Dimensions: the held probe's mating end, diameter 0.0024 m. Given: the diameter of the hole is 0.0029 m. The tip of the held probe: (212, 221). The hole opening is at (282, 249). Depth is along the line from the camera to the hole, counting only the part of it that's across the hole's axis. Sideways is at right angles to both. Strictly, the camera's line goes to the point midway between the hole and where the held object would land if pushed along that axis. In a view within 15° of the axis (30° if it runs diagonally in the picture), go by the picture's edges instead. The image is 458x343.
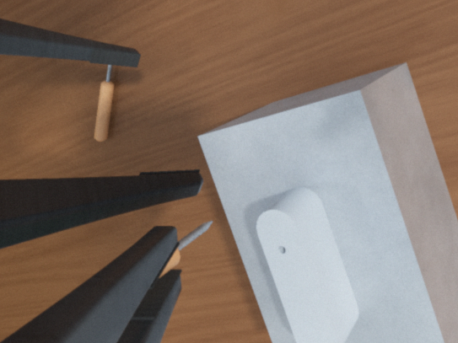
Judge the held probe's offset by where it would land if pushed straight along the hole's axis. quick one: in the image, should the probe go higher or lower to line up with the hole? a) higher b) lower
b
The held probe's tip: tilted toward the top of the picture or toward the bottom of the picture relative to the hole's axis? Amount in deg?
0°
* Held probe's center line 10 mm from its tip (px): (190, 237)
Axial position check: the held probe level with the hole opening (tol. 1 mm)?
No
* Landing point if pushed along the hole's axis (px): (252, 192)
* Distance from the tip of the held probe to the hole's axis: 23 mm
